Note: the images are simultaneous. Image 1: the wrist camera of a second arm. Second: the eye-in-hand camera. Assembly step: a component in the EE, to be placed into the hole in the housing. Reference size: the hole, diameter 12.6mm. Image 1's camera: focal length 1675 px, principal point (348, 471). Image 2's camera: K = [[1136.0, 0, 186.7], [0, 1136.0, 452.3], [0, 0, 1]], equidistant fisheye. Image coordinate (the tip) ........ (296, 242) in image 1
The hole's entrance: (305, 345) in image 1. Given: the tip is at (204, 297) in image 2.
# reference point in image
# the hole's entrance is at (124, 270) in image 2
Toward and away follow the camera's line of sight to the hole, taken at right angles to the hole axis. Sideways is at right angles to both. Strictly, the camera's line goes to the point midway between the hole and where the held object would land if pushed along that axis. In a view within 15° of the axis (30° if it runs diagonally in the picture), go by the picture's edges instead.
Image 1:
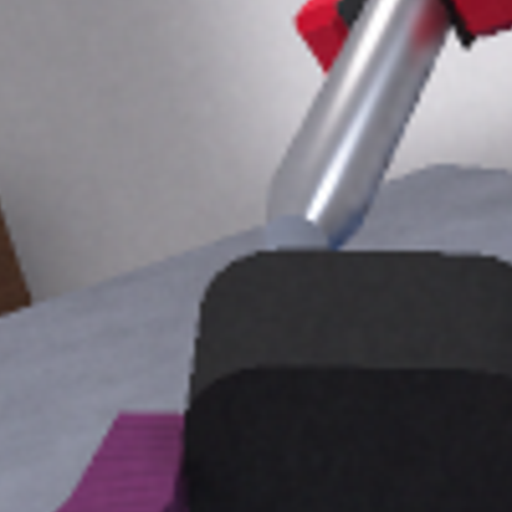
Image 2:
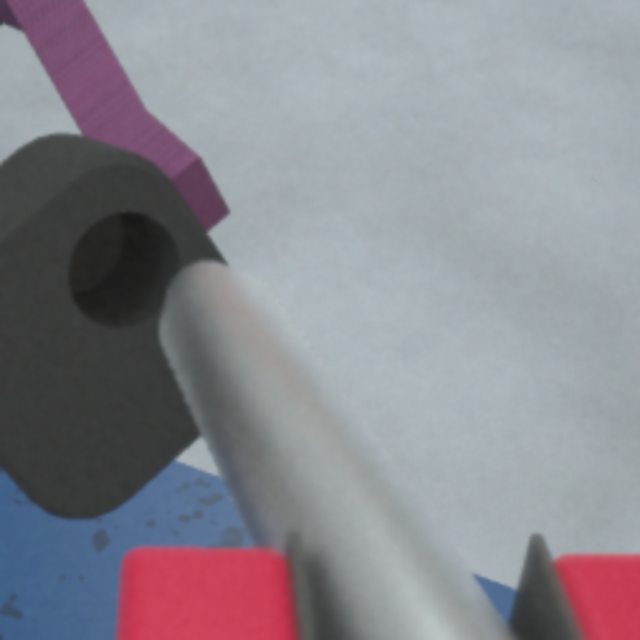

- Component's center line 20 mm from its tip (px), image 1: (350, 134)
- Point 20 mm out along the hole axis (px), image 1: (313, 223)
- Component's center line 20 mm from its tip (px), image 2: (261, 395)
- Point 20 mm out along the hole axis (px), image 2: (209, 321)
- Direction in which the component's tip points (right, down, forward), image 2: [-0.21, -0.50, 0.84]
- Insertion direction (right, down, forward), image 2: [-0.43, -0.36, 0.83]
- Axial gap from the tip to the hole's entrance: 16.3 mm
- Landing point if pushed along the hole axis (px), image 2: (135, 259)
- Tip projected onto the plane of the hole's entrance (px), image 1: (288, 343)
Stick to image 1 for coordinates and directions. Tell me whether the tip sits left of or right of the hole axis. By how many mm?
1.6 mm left
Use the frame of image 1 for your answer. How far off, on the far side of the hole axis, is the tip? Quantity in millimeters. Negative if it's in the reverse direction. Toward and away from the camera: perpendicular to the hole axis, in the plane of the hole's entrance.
-0.1
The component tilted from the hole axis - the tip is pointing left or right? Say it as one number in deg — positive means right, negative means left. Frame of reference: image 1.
-14
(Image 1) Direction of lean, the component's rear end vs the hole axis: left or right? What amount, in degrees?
14 degrees right
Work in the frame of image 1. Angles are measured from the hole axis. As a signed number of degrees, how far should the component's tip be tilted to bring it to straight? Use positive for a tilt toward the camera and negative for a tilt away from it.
+3°
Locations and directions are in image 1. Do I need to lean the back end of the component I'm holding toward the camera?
No.
